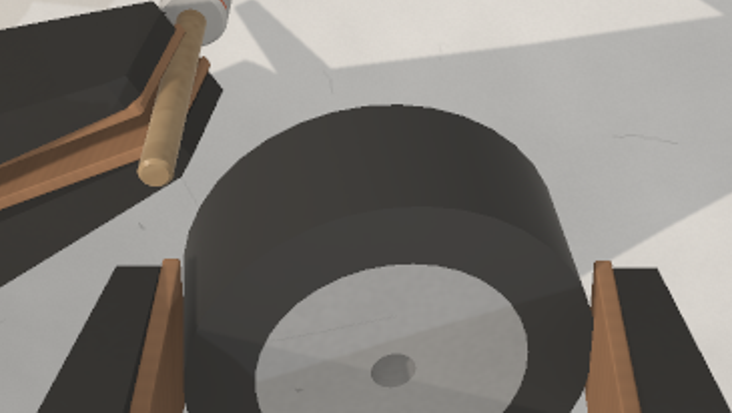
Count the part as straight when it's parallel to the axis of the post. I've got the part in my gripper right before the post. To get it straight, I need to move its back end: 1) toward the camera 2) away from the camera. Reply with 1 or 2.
2
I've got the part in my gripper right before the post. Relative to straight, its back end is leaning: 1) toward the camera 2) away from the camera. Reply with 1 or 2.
1
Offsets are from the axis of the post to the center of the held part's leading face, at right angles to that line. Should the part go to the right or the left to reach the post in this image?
The left
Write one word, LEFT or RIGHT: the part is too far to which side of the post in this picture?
RIGHT
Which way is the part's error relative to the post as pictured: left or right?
Right
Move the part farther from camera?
Yes
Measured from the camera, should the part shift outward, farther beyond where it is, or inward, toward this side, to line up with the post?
Outward
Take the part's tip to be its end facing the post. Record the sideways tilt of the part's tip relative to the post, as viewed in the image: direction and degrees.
Left, 8°
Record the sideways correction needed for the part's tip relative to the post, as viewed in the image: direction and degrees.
Right, 8°
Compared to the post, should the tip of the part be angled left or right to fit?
Right.
